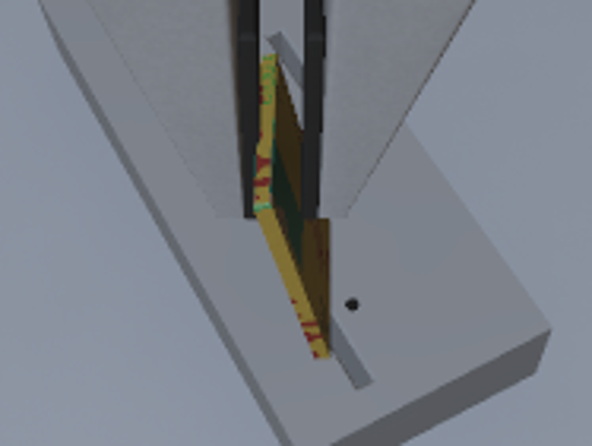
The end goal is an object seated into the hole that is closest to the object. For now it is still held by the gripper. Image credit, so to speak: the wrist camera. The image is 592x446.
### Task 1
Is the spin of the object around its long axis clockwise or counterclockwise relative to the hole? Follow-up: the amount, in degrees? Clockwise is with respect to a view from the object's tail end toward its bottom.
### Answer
27.8° clockwise

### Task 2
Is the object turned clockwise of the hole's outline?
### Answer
Yes.

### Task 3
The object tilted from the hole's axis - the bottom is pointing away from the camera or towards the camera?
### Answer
towards

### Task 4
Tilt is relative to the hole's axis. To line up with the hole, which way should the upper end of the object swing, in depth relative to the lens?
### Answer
Toward the lens

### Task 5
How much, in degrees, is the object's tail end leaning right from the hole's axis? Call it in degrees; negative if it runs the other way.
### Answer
-9.0

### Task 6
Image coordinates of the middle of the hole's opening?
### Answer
[325, 318]

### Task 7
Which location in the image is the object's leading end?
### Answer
[323, 289]

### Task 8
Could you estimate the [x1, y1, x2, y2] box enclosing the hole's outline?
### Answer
[281, 254, 372, 386]

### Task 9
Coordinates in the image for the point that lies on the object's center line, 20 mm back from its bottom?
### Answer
[290, 195]

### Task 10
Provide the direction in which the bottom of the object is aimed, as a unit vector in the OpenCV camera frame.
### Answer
[0.24, 0.47, 0.85]

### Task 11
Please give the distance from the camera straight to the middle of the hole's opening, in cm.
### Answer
15.3 cm

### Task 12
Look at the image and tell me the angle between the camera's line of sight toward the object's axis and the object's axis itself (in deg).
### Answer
38.5

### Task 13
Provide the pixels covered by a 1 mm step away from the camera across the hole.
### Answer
5.9

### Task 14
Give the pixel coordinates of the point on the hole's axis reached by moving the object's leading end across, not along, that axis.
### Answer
[323, 288]

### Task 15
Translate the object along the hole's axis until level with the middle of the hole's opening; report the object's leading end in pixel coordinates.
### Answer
[326, 319]
